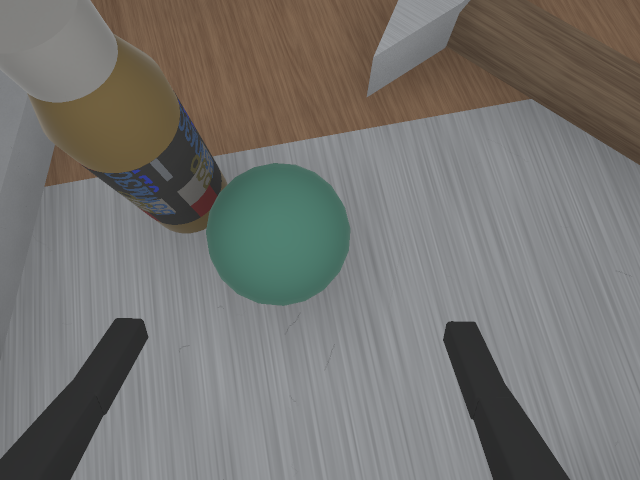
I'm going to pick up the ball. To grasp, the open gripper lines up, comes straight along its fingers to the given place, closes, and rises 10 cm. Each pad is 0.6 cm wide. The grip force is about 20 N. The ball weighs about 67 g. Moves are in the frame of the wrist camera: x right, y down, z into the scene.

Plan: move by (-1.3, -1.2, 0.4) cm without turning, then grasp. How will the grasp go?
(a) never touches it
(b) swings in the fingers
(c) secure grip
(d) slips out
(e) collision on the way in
a

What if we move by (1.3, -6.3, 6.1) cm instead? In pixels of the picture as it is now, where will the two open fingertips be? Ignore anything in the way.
(228, 170) and (430, 171)

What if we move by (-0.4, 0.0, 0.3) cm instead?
(136, 326) and (428, 329)

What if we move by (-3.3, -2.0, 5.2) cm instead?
(122, 260) and (334, 261)

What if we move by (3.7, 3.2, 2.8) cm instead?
(270, 393) and (516, 396)

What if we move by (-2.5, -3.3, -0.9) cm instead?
(51, 225) and (371, 227)

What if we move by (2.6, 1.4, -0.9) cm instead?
(219, 380) and (541, 384)
